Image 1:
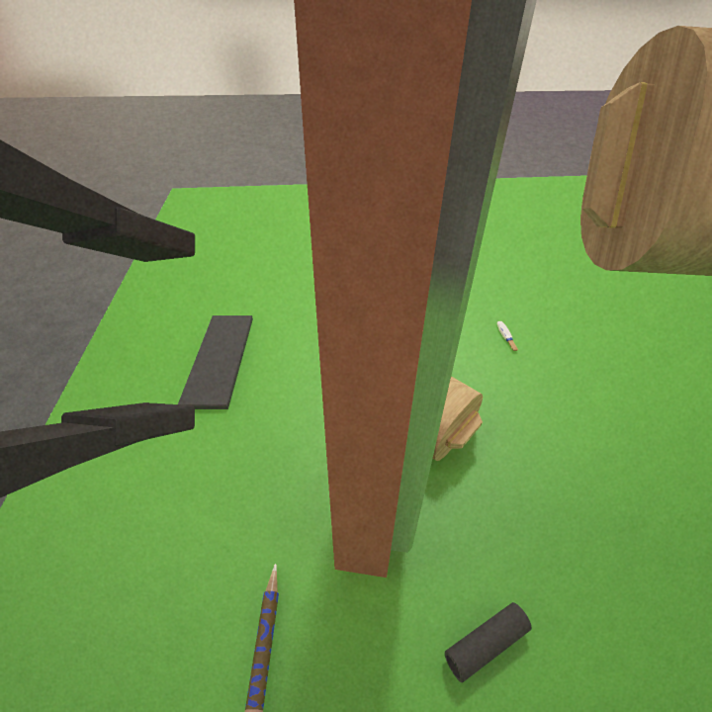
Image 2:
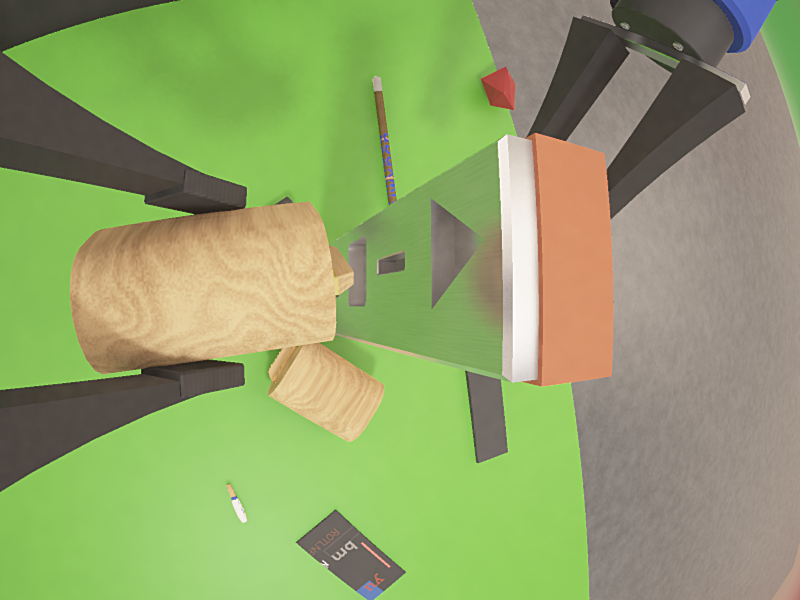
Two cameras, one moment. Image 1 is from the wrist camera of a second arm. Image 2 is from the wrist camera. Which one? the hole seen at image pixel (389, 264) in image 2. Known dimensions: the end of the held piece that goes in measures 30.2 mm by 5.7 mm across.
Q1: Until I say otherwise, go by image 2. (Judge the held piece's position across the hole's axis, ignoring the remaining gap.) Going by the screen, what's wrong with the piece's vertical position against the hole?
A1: It's low
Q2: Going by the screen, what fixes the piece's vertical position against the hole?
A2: Bring it higher
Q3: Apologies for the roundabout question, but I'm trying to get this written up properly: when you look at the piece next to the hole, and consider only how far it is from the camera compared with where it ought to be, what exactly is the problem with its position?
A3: It's too close to the camera
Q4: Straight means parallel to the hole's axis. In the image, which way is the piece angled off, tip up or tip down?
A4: Tip up
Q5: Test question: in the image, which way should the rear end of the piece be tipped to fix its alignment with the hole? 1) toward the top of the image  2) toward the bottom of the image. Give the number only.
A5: 1
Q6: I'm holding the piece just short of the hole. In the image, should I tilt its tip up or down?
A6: Down
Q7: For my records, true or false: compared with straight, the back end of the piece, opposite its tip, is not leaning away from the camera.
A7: False
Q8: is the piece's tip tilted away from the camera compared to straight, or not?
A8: no
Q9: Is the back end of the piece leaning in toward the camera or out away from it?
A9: away
